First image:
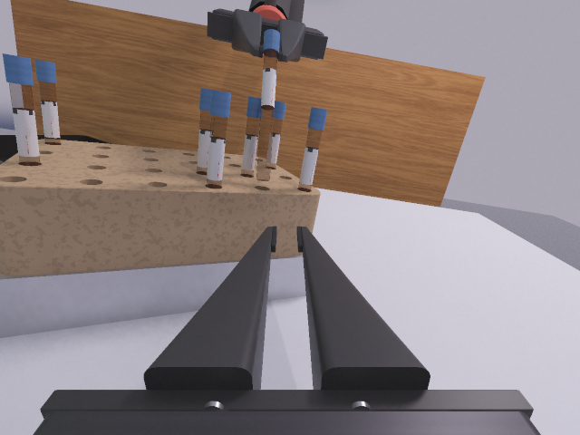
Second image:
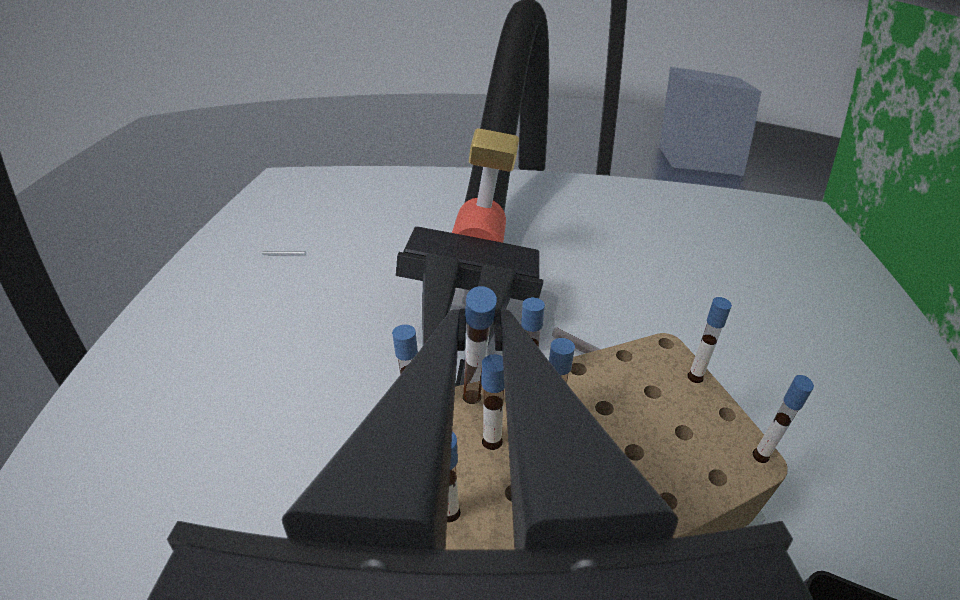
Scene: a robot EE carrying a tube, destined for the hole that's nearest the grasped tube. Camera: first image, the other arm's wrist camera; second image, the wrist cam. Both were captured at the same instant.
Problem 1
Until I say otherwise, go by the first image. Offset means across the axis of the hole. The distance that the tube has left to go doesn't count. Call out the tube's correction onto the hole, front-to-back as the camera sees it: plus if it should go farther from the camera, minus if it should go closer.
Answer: -3.0 mm
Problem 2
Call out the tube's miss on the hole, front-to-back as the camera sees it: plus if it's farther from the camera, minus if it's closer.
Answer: +3.0 mm
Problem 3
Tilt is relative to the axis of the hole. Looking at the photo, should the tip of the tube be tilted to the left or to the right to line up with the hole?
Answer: To the left.
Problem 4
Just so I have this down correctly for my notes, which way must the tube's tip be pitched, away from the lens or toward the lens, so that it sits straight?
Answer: Away
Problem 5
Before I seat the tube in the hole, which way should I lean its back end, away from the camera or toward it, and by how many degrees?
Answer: Toward the camera, by 22 degrees.
